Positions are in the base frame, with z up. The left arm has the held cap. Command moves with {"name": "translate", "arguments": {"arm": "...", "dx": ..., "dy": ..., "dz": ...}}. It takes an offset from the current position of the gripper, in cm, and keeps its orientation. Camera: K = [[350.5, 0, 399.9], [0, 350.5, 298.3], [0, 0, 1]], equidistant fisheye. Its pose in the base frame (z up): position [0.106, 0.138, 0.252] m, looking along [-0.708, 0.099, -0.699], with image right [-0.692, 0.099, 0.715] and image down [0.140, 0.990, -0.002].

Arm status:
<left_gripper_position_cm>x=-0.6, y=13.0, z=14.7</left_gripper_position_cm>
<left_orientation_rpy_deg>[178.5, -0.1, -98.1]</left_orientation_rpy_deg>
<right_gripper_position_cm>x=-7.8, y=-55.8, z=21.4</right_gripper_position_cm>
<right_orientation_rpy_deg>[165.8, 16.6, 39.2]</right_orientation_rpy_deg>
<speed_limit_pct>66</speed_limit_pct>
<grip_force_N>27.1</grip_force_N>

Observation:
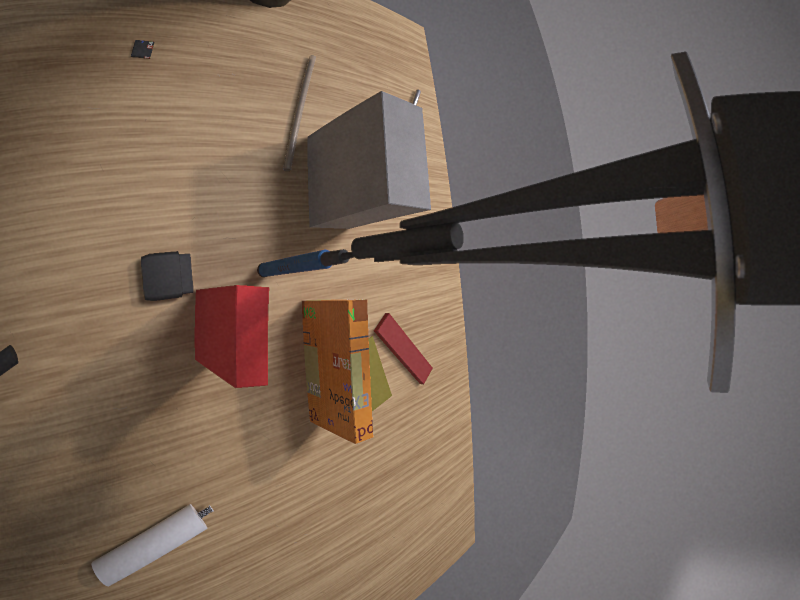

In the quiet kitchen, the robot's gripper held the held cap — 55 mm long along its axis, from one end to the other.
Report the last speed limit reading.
66%
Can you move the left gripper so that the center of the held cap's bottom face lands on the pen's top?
{"name": "translate", "arguments": {"arm": "left", "dx": 0.1, "dy": 0.3, "dz": -0.1}}
